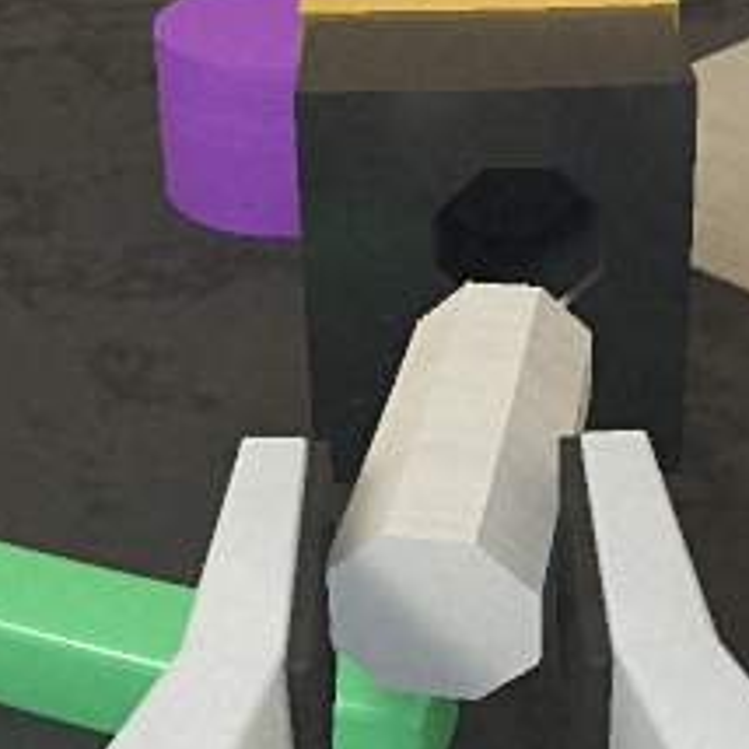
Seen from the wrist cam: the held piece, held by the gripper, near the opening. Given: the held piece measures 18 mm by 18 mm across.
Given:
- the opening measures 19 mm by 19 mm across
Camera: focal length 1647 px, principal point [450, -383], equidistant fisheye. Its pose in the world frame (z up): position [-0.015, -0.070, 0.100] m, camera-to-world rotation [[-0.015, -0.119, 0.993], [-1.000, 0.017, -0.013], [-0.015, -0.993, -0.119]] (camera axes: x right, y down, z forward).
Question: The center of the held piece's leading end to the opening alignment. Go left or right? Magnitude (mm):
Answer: Right, 2.9 mm
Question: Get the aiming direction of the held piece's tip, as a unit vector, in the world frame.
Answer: [0.98, -0.18, -0.01]
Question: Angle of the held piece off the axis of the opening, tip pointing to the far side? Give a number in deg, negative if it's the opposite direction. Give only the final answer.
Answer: 1
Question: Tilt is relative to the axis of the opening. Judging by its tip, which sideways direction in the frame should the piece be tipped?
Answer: Left
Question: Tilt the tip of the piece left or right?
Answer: Left
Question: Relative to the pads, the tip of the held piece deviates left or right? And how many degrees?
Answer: Right, 11 deg
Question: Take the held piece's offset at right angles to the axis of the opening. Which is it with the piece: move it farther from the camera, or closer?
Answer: Move it farther from the camera, 1.0 mm.
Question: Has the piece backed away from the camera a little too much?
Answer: No
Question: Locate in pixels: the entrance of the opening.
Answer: [519, 244]
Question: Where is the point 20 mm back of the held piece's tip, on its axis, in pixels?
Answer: [474, 466]
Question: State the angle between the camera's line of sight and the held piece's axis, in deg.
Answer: 33 deg
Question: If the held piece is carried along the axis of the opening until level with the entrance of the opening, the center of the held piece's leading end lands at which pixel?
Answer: [494, 239]
